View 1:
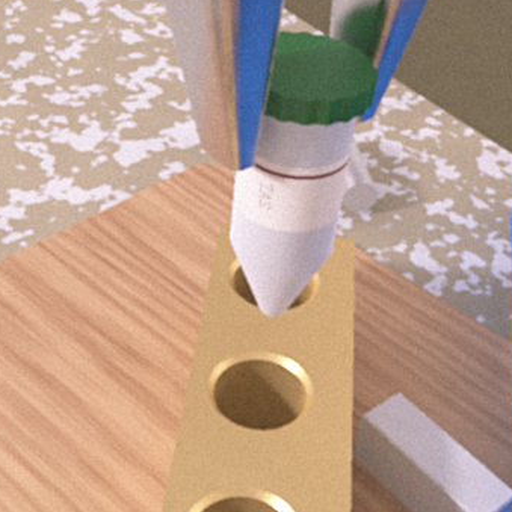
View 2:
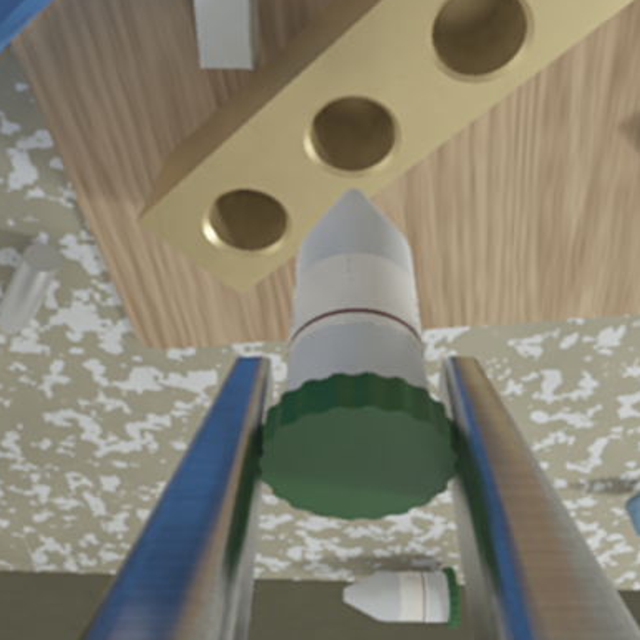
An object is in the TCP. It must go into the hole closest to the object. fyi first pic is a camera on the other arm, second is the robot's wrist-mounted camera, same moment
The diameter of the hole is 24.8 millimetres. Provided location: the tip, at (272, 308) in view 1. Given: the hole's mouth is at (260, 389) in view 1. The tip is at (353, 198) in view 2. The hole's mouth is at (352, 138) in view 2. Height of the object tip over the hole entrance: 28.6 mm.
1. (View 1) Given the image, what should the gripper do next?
It's lined up and straight, so guide it straight in.
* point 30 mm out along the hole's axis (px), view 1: (272, 304)
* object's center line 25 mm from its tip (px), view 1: (283, 227)
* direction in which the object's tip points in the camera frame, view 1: [-0.12, 0.81, 0.57]
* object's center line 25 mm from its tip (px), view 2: (354, 270)
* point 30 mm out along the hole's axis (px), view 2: (353, 202)
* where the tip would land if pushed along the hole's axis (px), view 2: (352, 138)
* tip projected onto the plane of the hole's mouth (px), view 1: (261, 389)
